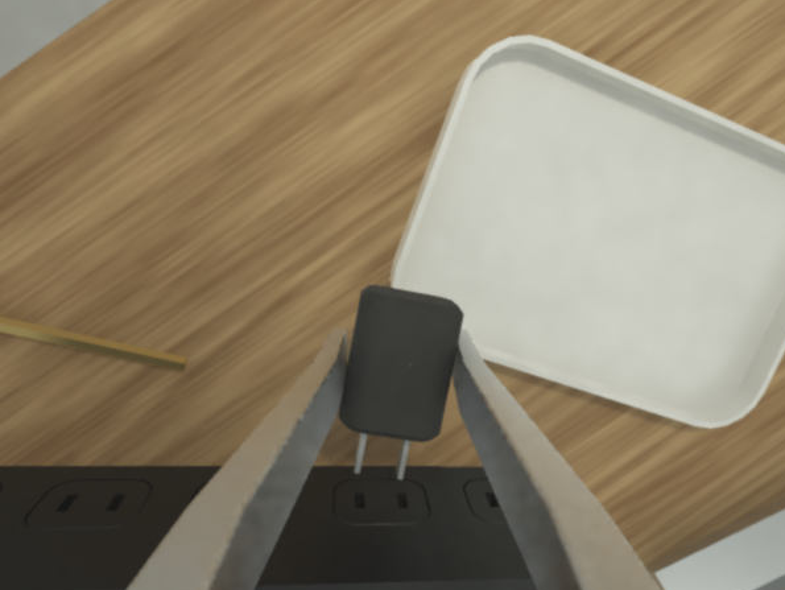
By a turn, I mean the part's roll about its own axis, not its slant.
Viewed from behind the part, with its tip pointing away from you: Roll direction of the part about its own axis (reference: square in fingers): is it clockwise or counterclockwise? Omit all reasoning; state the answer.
counterclockwise
